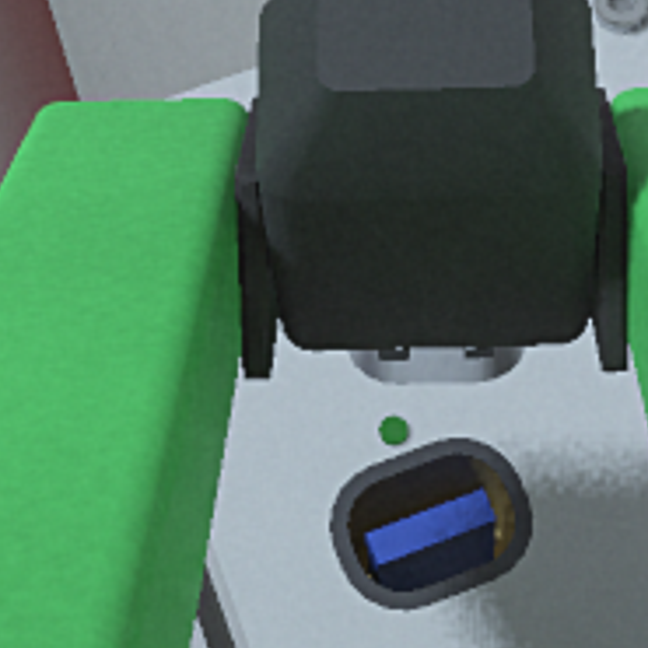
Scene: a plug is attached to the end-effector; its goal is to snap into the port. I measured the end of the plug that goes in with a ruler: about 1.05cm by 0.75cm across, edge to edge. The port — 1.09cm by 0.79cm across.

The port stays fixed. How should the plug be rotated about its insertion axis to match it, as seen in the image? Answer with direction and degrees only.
counterclockwise 21 degrees

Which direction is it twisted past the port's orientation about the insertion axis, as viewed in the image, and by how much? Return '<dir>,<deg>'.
clockwise,21

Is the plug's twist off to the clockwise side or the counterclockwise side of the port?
clockwise

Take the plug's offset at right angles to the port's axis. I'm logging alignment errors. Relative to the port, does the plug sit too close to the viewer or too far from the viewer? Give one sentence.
It sits too far from the viewer.

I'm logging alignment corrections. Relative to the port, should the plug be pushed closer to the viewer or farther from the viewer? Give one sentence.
It should be pushed closer to the viewer.
